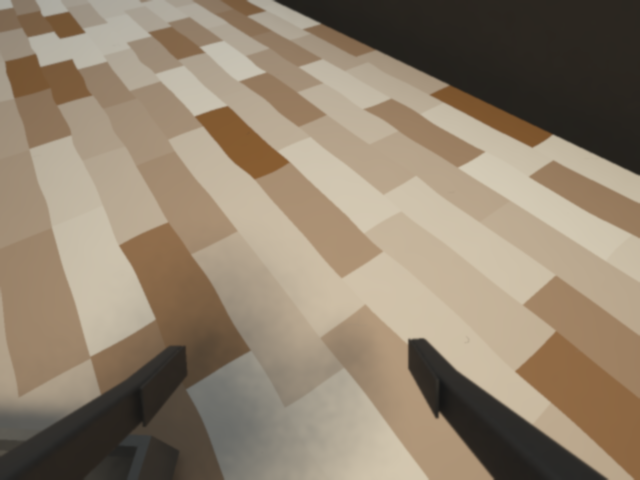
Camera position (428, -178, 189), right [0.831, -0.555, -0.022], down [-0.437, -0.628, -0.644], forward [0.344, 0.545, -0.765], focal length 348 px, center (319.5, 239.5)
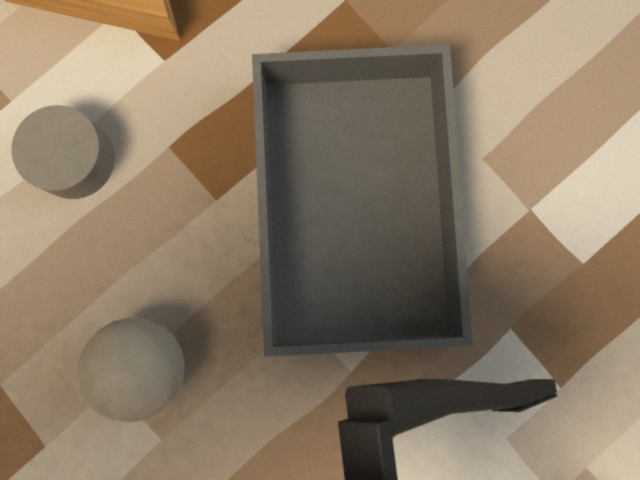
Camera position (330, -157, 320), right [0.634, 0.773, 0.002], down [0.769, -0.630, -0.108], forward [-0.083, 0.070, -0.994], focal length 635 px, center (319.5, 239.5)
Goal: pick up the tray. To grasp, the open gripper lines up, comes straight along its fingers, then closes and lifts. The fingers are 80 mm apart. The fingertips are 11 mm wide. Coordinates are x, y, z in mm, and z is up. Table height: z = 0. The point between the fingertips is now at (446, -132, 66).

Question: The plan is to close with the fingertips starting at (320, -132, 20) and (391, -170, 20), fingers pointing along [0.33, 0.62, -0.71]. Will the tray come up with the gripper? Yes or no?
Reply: Yes
